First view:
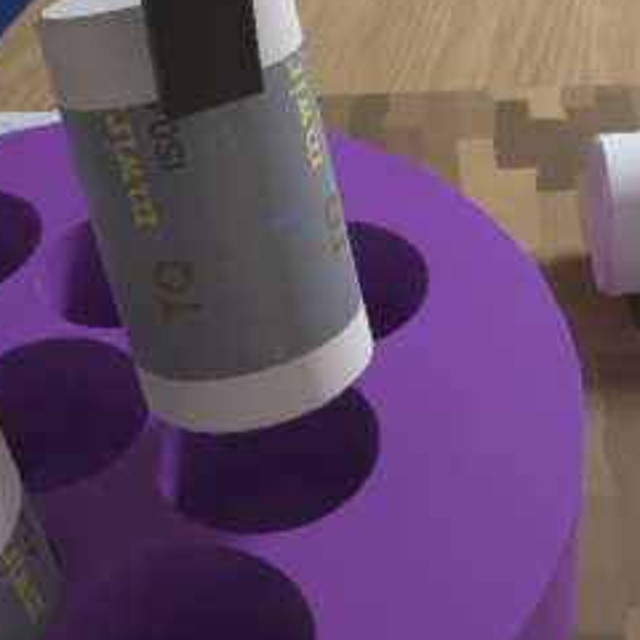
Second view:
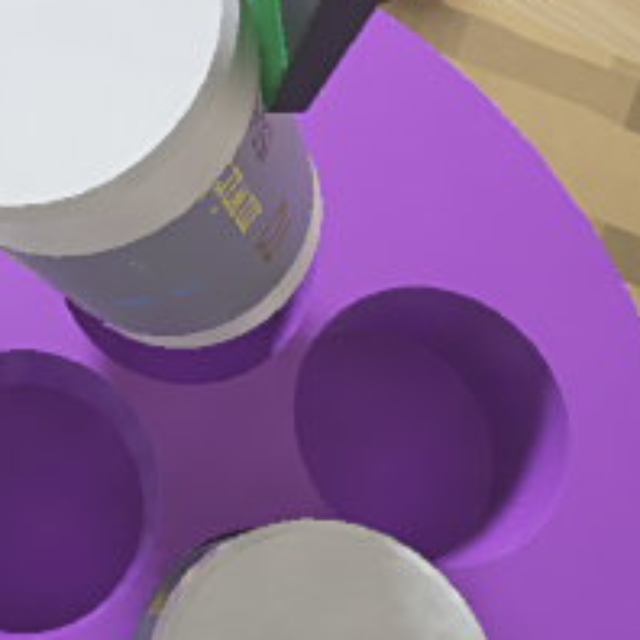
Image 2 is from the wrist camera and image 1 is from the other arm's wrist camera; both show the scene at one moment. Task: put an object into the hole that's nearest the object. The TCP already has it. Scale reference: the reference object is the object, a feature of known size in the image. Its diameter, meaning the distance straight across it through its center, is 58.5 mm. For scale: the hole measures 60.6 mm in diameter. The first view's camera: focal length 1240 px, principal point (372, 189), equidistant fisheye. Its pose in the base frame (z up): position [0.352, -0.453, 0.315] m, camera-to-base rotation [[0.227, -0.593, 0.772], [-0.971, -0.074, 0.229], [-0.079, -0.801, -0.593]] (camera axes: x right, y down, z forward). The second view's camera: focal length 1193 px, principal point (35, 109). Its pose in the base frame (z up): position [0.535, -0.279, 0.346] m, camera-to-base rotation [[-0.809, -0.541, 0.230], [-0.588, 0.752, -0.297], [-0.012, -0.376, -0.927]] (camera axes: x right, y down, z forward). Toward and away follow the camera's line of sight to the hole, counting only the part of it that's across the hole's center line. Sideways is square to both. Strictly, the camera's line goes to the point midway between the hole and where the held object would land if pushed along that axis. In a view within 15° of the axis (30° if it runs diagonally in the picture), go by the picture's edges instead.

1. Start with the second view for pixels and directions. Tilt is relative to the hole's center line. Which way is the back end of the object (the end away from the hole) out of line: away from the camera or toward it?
Toward it

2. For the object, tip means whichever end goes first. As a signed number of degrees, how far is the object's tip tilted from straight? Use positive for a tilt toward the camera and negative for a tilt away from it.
-8°

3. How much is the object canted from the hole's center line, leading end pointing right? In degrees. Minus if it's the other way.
17

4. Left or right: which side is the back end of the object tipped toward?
Left

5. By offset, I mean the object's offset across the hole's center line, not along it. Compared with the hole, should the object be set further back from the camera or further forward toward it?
Further forward

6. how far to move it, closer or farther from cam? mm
closer, 2 mm
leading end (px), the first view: (260, 375)
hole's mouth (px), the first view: (265, 443)
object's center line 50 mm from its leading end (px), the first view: (210, 191)
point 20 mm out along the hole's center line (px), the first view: (254, 390)
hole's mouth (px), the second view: (184, 253)
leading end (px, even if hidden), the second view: (185, 214)
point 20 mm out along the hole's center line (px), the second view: (194, 229)
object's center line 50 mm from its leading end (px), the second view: (124, 138)
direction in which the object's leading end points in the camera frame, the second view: [0.33, 0.35, 0.88]
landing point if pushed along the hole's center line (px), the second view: (175, 242)
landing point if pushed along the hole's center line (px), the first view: (272, 434)

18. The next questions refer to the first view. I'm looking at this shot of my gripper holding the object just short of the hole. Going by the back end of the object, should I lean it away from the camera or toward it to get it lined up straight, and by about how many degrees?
Toward the camera, 18°
